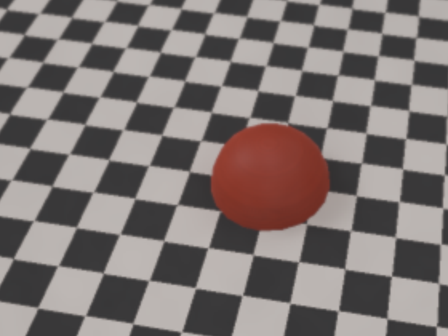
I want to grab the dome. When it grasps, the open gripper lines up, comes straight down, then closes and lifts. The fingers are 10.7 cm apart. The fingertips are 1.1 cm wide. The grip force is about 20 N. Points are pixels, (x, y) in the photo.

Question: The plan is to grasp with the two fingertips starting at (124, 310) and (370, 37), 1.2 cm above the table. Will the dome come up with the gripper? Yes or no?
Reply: No
